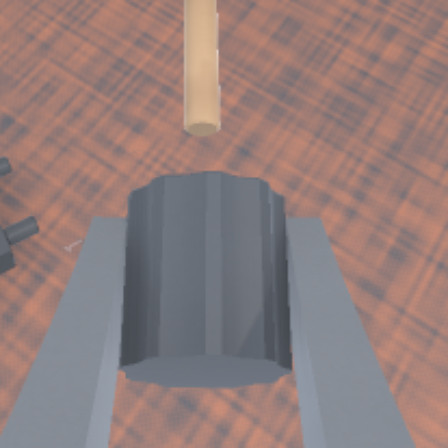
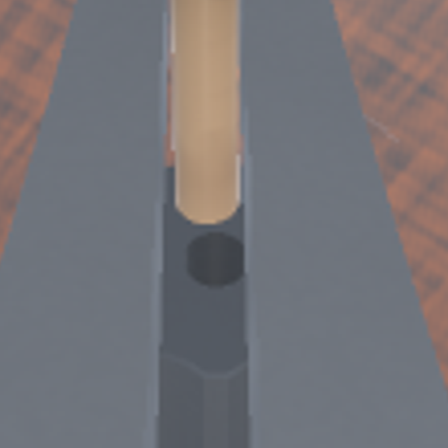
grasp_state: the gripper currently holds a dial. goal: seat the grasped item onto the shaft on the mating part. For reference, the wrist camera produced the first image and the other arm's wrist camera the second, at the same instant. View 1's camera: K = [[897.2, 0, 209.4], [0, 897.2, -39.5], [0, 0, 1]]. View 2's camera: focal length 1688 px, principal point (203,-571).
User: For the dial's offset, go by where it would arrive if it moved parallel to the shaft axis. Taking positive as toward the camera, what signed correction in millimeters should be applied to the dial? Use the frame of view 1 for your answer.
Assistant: +3 mm
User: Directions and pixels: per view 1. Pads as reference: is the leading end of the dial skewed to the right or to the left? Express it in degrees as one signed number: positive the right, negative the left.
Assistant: 0
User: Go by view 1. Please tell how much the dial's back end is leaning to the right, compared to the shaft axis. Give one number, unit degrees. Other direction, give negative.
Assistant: -1
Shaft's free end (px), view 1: (202,129)
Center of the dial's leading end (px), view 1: (206,199)
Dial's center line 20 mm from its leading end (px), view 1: (205,352)
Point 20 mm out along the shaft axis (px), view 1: (204,270)
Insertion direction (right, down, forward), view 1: [-0.02, -0.81, 0.59]
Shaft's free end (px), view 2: (207,201)
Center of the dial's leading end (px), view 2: (216,259)
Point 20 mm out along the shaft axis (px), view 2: (209,380)
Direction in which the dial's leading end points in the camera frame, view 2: [0.01, -0.92, -0.39]
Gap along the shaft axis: 9 mm
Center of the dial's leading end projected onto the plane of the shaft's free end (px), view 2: (215,174)
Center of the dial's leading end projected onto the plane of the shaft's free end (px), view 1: (205,138)
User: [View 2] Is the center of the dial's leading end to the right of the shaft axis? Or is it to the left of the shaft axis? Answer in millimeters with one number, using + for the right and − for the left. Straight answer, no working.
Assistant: 1
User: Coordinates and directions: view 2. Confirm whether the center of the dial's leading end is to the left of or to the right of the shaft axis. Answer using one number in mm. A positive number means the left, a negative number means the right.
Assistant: -1
